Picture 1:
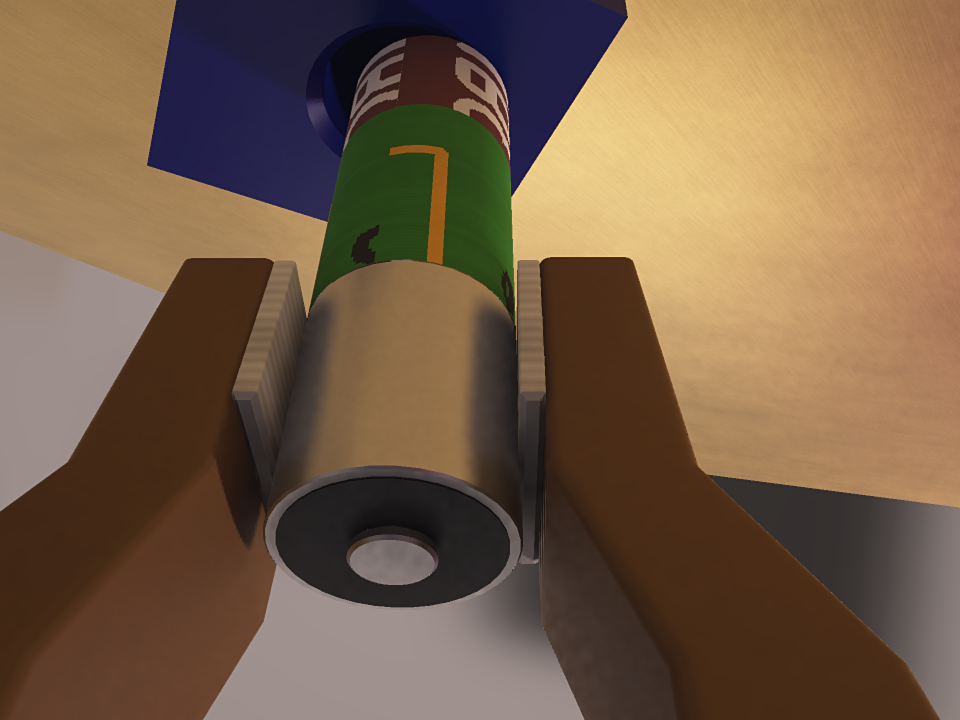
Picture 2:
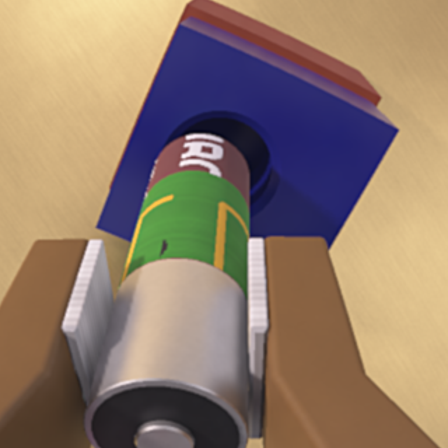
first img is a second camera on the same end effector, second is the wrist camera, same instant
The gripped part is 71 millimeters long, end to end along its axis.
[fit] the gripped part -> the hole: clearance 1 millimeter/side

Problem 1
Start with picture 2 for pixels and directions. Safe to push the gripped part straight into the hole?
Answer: Not yet. Swing the gripped part's tail end 8 degrees toward the camera, pivoting on its tip. Move the gripped part 3.8 mm right and 1.8 mm toward the camera. Then slide it straight in.
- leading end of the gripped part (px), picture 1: (431, 108)
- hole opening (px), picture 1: (403, 108)
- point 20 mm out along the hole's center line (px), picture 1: (392, 209)
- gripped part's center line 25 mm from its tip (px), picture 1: (422, 216)
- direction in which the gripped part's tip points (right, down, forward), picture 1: [0.01, -0.71, 0.70]
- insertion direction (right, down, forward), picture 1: [0.02, -0.81, 0.59]
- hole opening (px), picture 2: (220, 169)
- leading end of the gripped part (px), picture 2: (201, 177)
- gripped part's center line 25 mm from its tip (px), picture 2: (192, 239)
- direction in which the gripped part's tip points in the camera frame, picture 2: [0.04, -0.64, 0.77]
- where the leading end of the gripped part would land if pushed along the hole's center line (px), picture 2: (201, 175)
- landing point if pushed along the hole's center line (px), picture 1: (432, 100)
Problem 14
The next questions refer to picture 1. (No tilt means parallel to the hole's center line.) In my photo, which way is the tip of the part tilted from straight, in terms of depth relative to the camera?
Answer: Away from the camera
